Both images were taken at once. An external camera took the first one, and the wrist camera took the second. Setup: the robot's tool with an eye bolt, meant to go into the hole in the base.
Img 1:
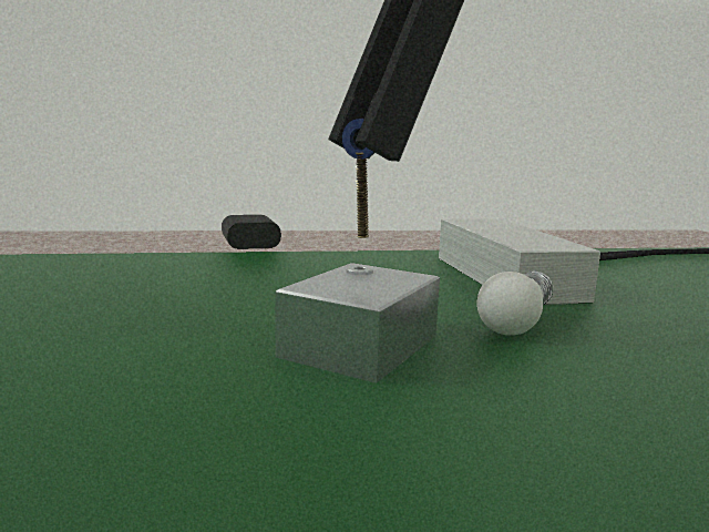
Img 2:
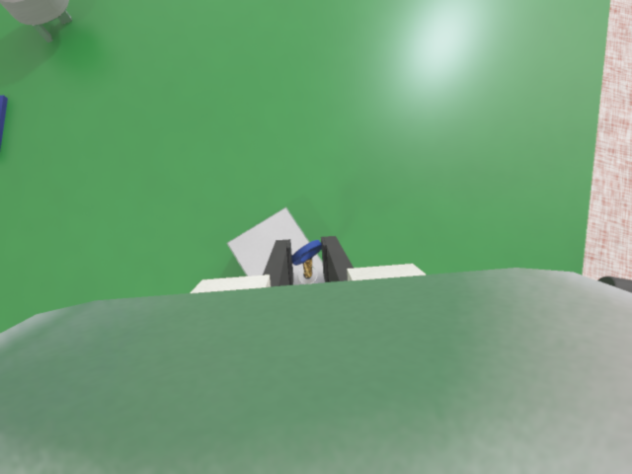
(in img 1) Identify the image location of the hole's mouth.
(359, 268)
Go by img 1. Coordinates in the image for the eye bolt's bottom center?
(363, 237)
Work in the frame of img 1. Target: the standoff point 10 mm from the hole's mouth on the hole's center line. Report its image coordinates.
(360, 244)
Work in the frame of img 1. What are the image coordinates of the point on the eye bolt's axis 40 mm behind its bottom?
(361, 138)
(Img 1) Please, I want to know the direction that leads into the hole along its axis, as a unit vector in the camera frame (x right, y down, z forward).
[-0.04, 0.97, 0.22]
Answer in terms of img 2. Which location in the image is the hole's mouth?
(307, 274)
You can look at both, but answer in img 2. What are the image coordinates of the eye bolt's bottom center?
(308, 273)
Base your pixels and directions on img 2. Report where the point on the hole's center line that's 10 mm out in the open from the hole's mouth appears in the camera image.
(307, 271)
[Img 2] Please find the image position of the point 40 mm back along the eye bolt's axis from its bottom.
(306, 252)
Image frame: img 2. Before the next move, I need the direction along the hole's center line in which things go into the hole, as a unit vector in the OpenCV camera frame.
[-0.01, 0.25, 0.97]
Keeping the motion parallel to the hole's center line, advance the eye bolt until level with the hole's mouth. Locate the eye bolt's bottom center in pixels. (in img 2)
(308, 276)
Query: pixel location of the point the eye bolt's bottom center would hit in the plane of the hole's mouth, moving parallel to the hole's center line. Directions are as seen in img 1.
(361, 267)
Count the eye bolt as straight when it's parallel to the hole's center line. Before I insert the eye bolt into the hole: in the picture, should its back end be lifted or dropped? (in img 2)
Dropped
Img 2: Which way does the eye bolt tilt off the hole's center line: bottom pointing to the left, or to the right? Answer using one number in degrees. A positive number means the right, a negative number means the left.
0
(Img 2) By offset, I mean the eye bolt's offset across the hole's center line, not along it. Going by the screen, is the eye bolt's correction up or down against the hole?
The correction is up on the screen.
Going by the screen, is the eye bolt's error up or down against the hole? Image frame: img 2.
The error is down on the screen.
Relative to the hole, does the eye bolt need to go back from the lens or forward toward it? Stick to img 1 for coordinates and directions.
Forward toward the lens, 1 mm.
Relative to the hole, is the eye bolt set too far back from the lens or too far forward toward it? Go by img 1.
Too far back from the lens, 1 mm.
